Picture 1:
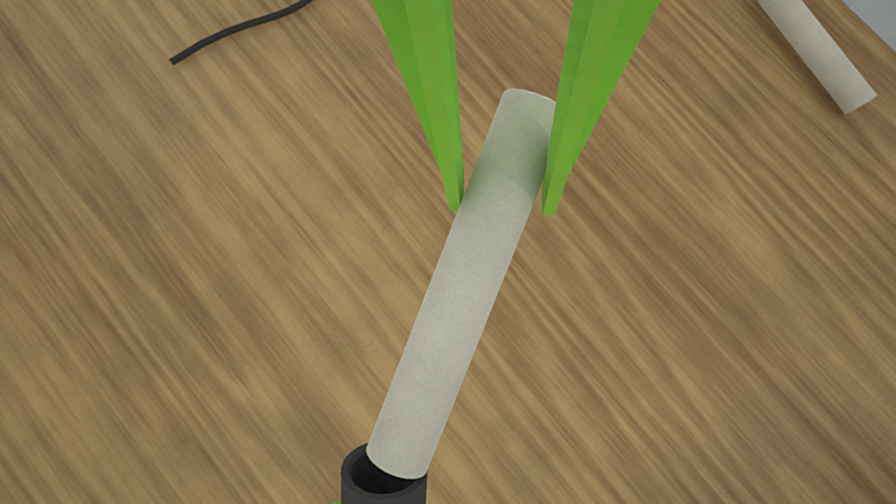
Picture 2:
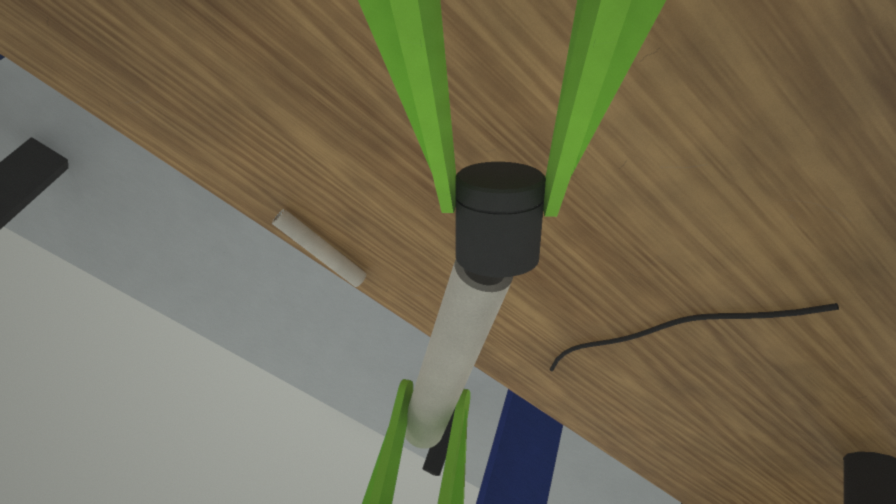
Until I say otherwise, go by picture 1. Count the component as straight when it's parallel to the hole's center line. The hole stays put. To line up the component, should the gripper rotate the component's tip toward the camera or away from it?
Rotate the tip 9° away from the camera.
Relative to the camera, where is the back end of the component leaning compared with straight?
Away from the camera
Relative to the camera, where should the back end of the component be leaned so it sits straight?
Toward the camera
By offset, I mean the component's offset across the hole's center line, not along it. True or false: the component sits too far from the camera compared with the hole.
False
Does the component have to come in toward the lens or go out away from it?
out
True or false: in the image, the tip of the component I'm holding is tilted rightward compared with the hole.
False
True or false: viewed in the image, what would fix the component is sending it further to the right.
False
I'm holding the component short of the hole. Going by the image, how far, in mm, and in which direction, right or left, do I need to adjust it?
3.5 mm, left
